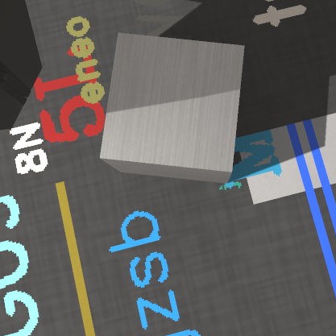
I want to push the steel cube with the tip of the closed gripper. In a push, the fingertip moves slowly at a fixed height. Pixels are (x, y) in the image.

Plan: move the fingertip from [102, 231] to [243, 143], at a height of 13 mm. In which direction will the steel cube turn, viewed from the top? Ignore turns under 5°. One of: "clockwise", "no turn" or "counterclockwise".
counterclockwise
